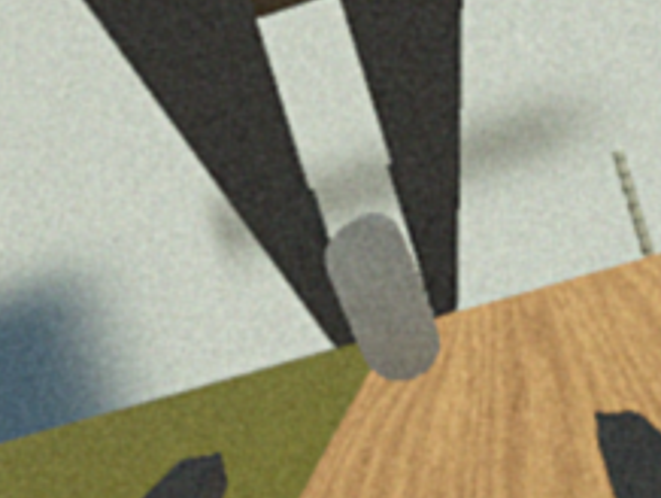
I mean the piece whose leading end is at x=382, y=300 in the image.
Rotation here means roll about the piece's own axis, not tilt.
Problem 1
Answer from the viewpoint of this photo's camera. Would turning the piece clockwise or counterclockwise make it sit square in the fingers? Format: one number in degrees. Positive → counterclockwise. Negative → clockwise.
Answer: -5.4
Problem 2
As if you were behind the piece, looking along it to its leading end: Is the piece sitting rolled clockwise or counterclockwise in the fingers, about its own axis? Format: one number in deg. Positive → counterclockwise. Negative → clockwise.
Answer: -5.4
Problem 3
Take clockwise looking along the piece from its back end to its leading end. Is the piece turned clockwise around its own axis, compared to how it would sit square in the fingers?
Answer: Yes
